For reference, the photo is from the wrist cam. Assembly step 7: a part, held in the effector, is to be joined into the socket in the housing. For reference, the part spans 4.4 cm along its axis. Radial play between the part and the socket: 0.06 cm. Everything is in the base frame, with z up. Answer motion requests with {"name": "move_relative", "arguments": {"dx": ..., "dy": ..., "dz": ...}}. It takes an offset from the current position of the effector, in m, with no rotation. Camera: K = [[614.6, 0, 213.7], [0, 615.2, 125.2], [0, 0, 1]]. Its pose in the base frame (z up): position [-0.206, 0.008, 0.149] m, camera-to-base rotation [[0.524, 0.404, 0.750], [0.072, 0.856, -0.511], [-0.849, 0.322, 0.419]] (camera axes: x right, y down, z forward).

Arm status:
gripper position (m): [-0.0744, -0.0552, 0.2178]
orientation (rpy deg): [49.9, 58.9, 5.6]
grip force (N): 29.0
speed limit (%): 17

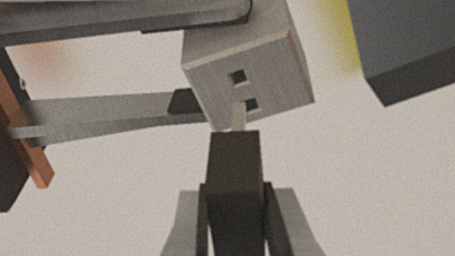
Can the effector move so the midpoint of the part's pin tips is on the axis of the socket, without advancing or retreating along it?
{"name": "move_relative", "arguments": {"dx": 0.0038, "dy": 0.0015, "dz": 0.0002}}
